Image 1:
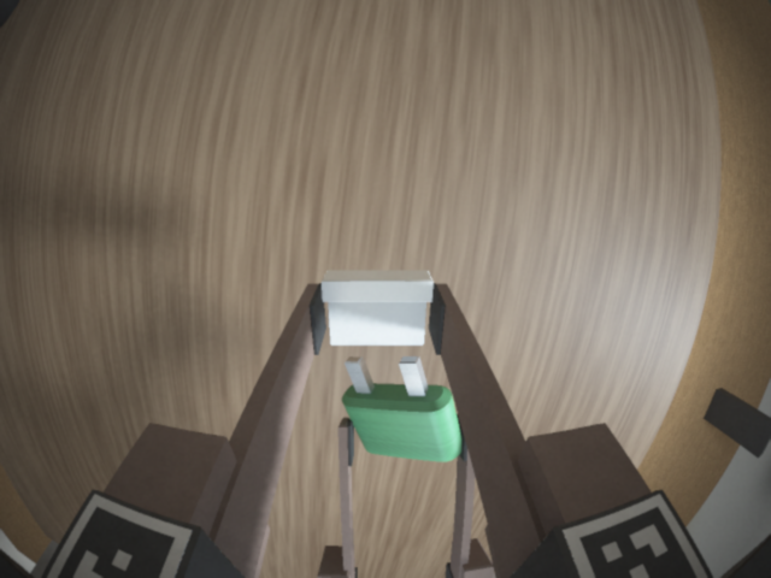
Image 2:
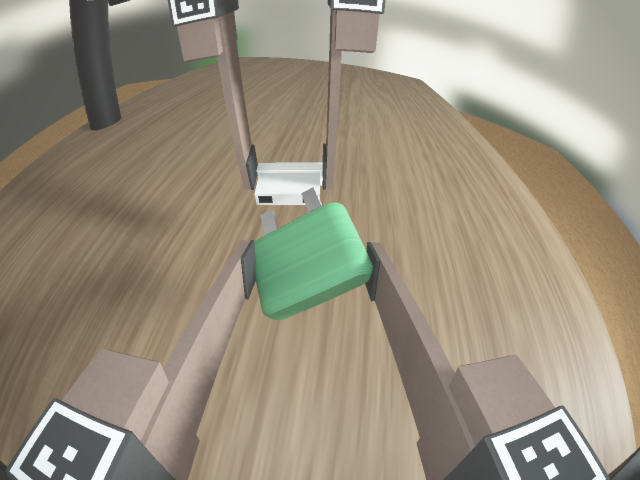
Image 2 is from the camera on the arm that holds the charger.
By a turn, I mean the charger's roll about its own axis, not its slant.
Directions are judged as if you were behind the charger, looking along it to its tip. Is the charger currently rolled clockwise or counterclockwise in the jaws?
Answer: counterclockwise
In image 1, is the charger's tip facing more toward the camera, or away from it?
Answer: toward
